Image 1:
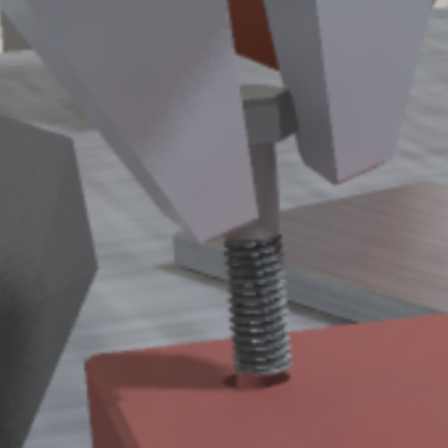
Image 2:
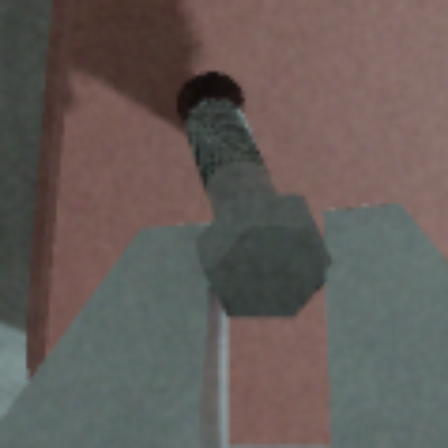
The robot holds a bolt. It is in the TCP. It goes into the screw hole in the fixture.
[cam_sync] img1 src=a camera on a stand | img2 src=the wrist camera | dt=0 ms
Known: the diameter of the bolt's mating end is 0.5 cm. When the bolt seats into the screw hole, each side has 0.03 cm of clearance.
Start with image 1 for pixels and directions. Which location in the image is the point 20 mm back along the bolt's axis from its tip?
(244, 131)
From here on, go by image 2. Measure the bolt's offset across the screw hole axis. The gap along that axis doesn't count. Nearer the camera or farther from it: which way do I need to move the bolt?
Nearer the camera.
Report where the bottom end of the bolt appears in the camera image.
(214, 124)
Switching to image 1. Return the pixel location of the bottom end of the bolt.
(262, 368)
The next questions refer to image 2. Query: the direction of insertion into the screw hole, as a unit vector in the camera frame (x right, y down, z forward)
[-0.18, -0.32, 0.93]
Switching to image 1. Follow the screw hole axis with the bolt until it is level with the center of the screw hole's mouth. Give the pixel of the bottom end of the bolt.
(263, 382)
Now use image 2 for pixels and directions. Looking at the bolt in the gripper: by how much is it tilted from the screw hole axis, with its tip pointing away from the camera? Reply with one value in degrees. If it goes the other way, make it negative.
0.0
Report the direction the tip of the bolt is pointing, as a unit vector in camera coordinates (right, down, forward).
[-0.18, -0.32, 0.93]
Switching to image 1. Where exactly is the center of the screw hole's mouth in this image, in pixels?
(256, 379)
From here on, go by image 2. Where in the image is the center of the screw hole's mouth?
(210, 103)
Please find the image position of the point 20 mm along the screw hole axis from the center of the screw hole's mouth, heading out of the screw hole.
(255, 221)
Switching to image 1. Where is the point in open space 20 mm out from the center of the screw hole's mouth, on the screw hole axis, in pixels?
(238, 144)
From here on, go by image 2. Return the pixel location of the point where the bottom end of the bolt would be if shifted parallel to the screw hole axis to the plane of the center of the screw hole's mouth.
(212, 118)
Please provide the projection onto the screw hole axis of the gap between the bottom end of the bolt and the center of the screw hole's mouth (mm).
1 mm
